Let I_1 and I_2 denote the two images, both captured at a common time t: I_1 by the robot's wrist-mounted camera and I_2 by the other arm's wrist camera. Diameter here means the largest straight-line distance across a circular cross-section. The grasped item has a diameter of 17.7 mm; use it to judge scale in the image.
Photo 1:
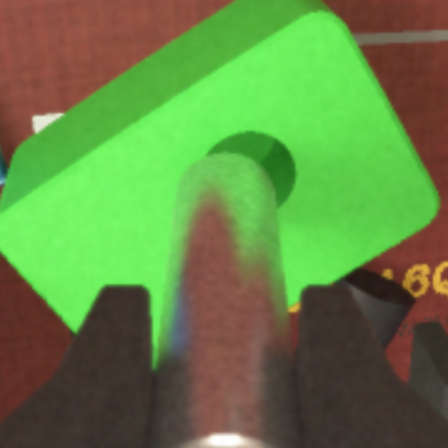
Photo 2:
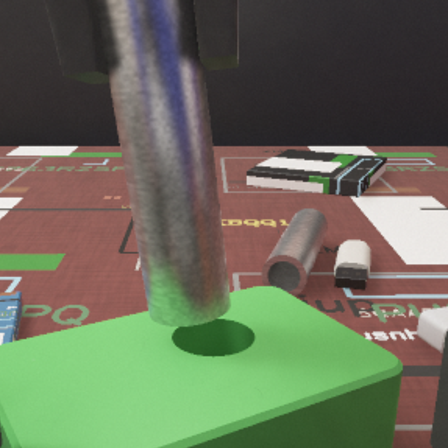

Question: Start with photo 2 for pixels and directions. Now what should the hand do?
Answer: Tilt the grasped item's rear end 7° right, pivoting on its tip. Shift the grasped item 5.0 mm right. Then slide it straight in.
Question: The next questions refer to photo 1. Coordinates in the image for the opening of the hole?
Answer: (247, 177)
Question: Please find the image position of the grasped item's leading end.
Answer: (225, 198)
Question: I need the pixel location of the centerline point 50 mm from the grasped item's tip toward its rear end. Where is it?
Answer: (225, 383)
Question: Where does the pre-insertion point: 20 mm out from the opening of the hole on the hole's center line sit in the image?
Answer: (264, 230)
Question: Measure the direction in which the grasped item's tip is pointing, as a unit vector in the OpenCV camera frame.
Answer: [0.00, -0.49, 0.87]
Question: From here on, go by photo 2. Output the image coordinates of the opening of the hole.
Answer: (213, 336)
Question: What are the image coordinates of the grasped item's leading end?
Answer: (190, 308)
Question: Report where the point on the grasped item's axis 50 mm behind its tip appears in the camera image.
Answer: (155, 63)
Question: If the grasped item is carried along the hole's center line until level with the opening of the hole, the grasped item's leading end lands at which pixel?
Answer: (190, 337)
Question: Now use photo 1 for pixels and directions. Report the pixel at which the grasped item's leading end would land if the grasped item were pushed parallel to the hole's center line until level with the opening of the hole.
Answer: (220, 181)
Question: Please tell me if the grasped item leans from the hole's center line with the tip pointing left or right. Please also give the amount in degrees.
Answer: right, 6°
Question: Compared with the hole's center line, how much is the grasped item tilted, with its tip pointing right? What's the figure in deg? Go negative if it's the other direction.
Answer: 6
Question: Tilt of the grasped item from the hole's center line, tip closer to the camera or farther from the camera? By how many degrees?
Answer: farther, 2°
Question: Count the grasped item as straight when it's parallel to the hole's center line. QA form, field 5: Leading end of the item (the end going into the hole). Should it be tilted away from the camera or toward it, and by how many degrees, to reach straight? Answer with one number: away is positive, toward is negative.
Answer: -2°
